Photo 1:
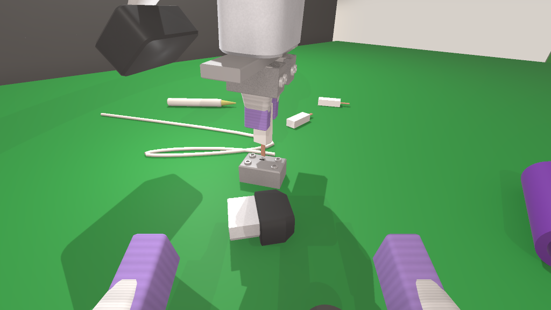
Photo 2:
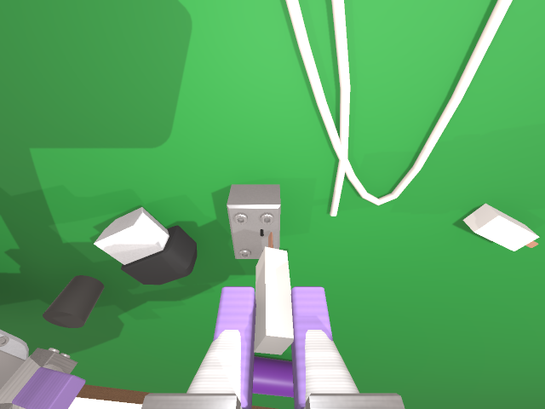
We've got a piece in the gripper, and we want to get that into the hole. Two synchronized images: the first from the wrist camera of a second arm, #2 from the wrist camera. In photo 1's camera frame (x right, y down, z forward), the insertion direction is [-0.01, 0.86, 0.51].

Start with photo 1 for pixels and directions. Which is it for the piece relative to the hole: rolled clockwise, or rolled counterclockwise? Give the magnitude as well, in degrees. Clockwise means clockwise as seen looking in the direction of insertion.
Can't tell exactly from this view: somewhere between 36 degrees clockwise and 1 degree clockwise. A closer look or another angle would help.
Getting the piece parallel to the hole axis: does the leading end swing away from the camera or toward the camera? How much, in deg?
Away, 2 degrees
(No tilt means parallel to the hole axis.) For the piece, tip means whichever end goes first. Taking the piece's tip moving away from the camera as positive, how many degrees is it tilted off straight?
-2°
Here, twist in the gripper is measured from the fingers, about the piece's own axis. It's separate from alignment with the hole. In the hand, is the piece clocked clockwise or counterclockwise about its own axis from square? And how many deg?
Unclear from this view: probably between 27 degrees clockwise and 8 degrees counterclockwise. A closer look or another angle would help.
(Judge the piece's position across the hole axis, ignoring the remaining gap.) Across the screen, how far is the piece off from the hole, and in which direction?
0.9 mm to the right
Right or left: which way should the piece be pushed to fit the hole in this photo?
It should be pushed to the left.
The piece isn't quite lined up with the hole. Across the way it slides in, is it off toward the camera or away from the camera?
away
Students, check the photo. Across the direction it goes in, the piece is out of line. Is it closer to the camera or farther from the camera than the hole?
Farther
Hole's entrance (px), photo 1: (261,159)
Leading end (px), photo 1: (263,155)
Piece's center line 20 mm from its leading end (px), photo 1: (262,131)
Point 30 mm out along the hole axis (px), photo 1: (261,123)
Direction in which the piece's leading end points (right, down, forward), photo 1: [-0.02, 0.87, 0.48]
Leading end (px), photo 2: (270,234)
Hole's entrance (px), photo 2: (261,232)
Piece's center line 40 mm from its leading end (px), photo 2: (273,338)
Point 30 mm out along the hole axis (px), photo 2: (258,301)
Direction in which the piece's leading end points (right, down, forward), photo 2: [-0.03, -0.64, 0.77]
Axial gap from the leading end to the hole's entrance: 1.4 mm
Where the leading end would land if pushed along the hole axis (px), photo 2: (270,232)
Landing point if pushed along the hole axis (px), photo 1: (263,157)
